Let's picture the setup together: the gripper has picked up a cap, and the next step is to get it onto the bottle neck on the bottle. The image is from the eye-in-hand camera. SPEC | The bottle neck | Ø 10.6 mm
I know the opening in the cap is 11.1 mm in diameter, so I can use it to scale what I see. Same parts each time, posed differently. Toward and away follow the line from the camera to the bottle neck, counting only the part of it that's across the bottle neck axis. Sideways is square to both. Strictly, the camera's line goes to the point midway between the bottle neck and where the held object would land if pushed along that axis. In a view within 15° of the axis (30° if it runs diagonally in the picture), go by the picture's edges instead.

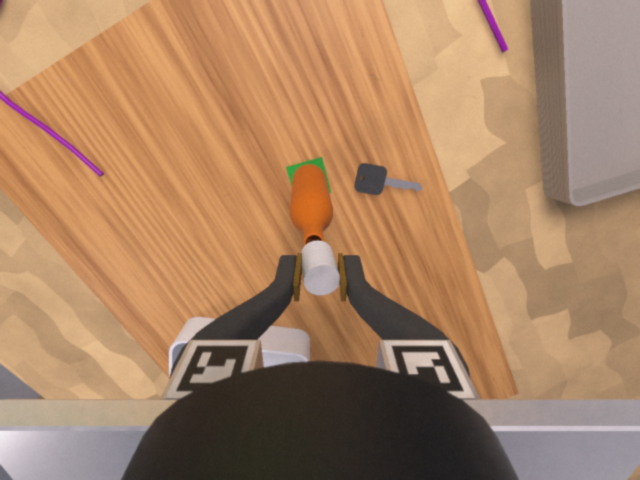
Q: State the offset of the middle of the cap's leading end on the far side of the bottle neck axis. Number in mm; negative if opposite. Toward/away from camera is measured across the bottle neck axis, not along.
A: -7.5
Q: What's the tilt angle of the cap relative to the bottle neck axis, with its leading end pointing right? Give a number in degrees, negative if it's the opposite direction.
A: -3.3
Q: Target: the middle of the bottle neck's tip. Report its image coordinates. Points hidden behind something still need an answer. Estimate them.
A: [313, 242]
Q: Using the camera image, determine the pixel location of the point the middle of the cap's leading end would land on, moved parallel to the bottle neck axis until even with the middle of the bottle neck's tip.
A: [314, 229]
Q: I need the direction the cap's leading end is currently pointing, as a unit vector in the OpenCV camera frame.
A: [-0.11, -0.47, 0.88]
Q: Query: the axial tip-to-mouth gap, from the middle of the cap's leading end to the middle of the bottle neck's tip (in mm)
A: 25.3 mm

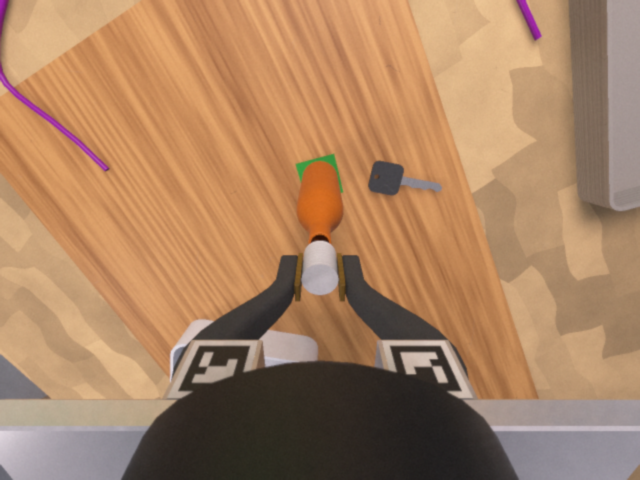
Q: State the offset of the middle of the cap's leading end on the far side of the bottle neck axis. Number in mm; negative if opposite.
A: 0.0
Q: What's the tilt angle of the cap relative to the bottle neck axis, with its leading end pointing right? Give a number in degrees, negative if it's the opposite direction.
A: 0.0
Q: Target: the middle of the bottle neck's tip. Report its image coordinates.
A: [320, 242]
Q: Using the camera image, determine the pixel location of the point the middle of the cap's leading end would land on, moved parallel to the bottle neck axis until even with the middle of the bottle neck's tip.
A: [320, 242]
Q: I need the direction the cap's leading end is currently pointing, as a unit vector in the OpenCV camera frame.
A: [0.00, -0.45, 0.90]
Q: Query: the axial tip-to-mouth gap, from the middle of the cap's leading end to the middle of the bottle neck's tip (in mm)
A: 11.2 mm

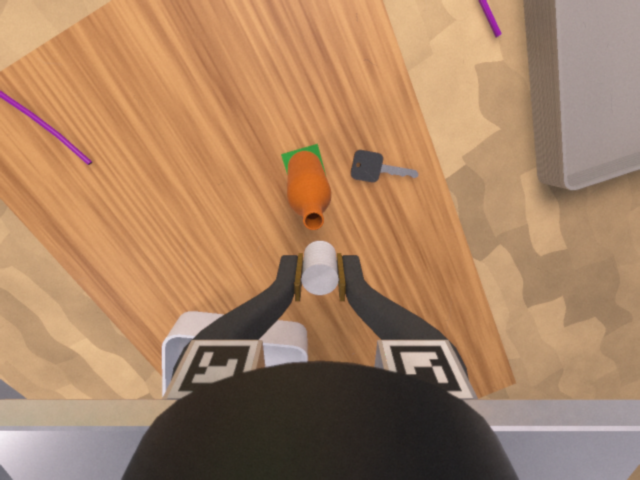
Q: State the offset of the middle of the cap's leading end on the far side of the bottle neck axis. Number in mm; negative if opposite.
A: 4.7
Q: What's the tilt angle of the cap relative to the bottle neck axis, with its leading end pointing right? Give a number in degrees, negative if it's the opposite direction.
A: 4.8
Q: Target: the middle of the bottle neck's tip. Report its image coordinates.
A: [313, 220]
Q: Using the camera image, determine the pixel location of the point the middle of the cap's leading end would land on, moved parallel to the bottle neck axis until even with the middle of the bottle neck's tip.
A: [315, 229]
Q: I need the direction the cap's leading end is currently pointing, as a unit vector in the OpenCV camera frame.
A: [0.00, -0.45, 0.90]
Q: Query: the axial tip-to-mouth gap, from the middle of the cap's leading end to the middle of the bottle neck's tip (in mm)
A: 26.8 mm

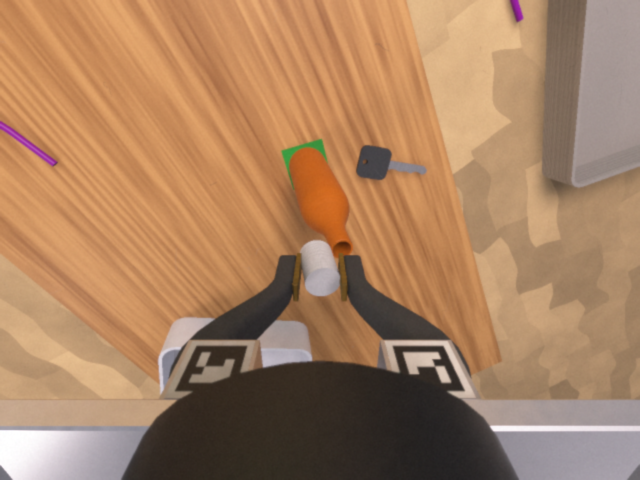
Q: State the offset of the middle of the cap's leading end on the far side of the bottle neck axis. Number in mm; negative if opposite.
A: -6.2
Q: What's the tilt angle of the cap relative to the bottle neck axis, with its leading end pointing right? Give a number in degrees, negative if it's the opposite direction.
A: 0.7
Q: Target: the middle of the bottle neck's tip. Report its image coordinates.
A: [342, 249]
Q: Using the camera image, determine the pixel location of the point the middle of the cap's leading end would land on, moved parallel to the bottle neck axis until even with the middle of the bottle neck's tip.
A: [313, 247]
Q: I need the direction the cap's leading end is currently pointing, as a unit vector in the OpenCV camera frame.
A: [-0.16, -0.53, 0.83]
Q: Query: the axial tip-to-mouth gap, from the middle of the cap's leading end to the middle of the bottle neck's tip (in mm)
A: 4.6 mm

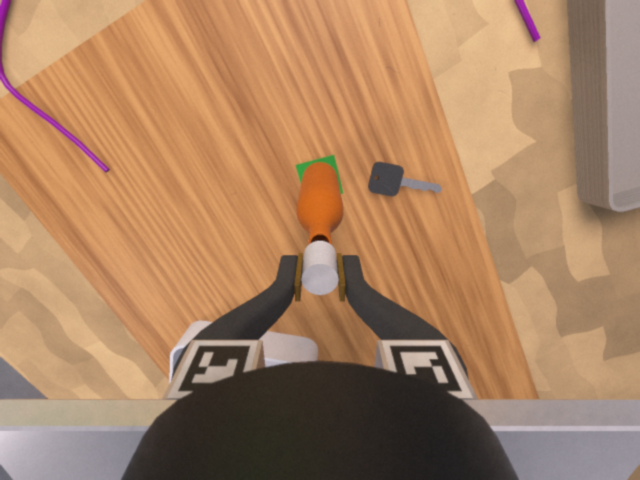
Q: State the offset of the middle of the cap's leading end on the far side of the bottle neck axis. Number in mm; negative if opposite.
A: 0.2
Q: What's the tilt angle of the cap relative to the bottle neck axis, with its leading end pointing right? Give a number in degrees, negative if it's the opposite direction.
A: 0.0
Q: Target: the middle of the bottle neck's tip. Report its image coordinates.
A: [320, 242]
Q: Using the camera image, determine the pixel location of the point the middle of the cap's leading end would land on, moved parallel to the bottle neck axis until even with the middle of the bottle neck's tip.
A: [319, 243]
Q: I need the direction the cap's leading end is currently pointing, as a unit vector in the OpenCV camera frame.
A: [0.00, -0.44, 0.90]
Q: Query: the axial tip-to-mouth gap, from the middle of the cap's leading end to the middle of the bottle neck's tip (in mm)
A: 11.2 mm

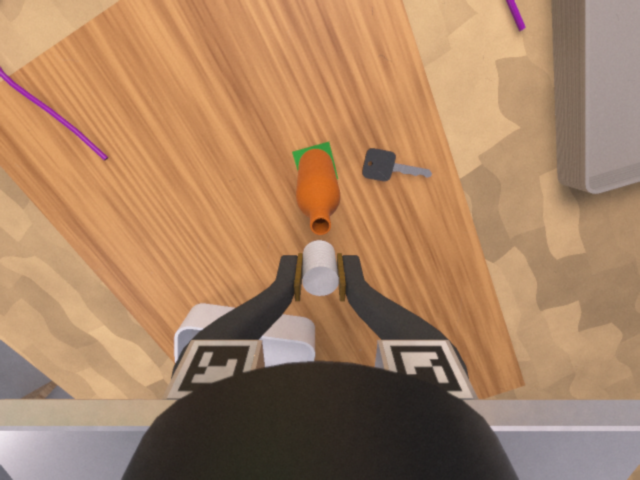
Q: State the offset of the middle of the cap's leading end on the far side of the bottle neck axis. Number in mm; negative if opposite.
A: 0.8
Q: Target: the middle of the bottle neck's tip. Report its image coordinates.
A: [320, 226]
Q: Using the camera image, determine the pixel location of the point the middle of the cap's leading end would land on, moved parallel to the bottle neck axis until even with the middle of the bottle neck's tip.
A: [317, 227]
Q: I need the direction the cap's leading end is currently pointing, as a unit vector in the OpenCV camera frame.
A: [-0.03, -0.50, 0.86]
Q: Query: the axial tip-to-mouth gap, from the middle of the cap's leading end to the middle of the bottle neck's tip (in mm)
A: 25.3 mm

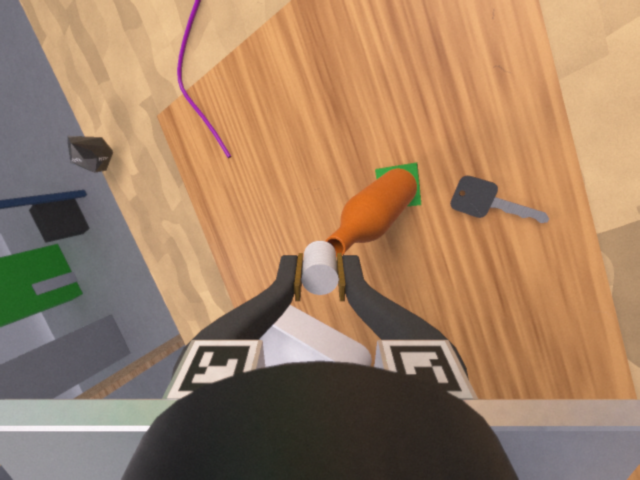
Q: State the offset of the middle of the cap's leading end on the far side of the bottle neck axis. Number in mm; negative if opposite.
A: 0.4
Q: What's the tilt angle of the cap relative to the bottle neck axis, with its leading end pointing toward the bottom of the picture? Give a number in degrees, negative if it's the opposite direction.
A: -21.4
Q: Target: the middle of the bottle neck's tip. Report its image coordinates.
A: [334, 246]
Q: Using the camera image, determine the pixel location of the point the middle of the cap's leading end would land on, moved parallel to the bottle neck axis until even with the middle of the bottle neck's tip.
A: [331, 244]
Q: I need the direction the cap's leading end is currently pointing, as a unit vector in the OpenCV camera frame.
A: [0.00, -0.45, 0.90]
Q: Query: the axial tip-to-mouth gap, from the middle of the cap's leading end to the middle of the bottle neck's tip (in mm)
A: 11.2 mm

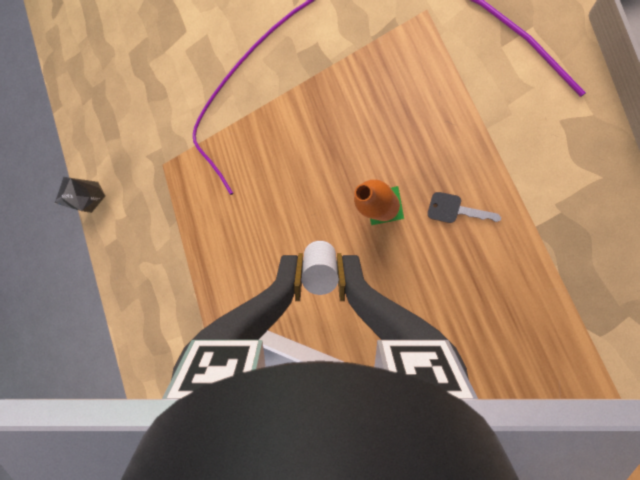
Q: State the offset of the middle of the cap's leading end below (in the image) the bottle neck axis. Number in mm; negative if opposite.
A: 32.4
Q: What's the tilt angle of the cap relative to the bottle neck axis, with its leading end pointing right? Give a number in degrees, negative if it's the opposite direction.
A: -16.5
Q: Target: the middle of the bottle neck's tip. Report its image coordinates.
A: [363, 192]
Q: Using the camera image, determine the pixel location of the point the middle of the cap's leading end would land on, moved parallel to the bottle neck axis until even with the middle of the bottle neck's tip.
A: [348, 247]
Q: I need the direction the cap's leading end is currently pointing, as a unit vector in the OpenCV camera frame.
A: [0.00, -0.45, 0.90]
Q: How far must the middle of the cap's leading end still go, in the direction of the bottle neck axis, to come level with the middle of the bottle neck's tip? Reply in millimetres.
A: Unclear from nearly end-on: probably 49 to 68 mm. A look from the side would settle it.
